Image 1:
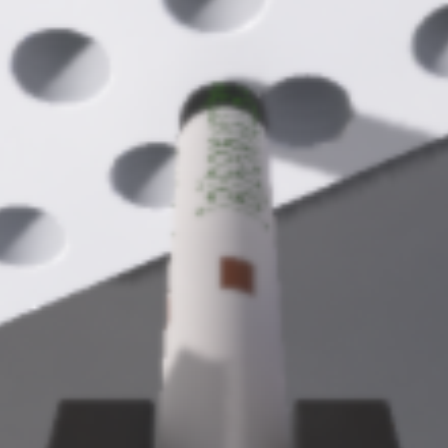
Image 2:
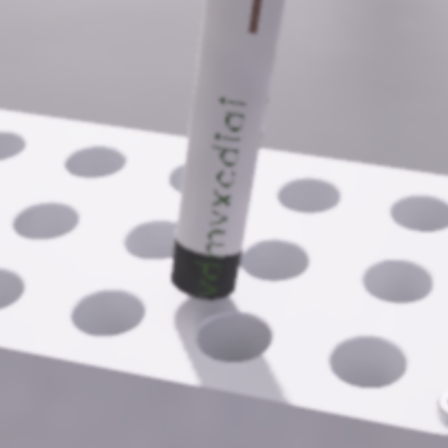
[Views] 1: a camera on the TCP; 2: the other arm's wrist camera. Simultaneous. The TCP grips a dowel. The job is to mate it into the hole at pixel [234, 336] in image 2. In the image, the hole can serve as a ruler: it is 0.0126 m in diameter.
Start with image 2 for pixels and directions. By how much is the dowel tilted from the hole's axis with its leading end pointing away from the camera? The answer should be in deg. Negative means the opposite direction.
-10
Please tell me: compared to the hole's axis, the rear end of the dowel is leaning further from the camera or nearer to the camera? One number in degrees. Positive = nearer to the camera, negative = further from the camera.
-10
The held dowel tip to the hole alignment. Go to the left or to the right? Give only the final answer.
Right
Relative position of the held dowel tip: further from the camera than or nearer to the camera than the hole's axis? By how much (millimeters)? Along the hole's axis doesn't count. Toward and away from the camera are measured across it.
9.7 mm further
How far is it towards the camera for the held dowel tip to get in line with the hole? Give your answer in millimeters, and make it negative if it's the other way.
9.7
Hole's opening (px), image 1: [304, 113]
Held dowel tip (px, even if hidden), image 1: [223, 119]
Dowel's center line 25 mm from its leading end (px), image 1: [223, 218]
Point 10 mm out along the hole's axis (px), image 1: [309, 166]
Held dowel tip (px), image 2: [202, 286]
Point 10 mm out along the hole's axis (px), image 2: [232, 286]
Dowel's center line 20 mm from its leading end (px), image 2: [219, 171]
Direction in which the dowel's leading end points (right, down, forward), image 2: [-0.19, 0.80, 0.57]
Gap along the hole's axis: 3.2 mm
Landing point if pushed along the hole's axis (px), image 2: [203, 302]
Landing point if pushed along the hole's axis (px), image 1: [222, 102]
